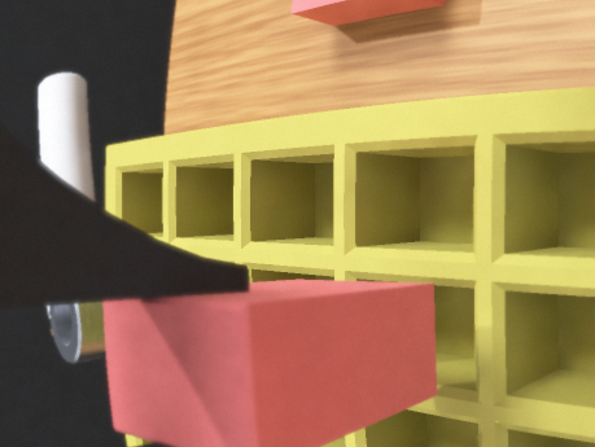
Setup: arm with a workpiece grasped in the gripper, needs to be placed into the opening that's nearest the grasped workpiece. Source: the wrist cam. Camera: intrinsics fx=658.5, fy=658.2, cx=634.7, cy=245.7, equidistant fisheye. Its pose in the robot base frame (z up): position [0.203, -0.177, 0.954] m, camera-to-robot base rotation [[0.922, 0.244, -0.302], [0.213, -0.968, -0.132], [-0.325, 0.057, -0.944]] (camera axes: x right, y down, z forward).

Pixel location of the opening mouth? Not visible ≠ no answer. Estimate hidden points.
(407, 334)

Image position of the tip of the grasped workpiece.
(365, 334)

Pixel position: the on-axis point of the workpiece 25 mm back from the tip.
(282, 352)

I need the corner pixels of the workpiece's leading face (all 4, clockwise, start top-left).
(303, 283), (432, 287), (435, 389), (307, 375)

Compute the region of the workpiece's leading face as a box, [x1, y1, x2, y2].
[303, 283, 435, 389]

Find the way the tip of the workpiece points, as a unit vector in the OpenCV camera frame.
[0.19, 0.00, 0.98]

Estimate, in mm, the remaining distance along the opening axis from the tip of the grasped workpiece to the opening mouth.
20 mm

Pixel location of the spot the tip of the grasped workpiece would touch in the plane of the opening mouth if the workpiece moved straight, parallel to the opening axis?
(426, 319)

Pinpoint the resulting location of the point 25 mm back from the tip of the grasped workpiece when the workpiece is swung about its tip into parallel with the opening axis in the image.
(268, 358)

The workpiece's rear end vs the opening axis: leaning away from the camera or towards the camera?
Towards

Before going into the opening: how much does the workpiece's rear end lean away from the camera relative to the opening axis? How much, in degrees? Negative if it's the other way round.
-9

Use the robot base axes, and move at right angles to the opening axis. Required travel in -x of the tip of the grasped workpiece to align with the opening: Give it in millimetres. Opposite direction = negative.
+5

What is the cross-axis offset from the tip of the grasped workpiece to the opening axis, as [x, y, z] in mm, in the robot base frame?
[-4.7, -5.0, 0.0]

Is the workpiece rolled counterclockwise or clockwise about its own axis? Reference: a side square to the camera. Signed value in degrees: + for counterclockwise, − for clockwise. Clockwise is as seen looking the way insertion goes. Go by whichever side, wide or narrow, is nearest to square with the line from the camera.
-13

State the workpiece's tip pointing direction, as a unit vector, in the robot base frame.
[-0.13, -0.09, -0.99]

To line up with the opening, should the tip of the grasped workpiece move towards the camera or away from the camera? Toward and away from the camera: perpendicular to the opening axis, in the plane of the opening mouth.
Away

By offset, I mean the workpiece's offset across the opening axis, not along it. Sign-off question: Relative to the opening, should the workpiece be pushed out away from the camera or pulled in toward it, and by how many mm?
Out away from the camera, 7 mm
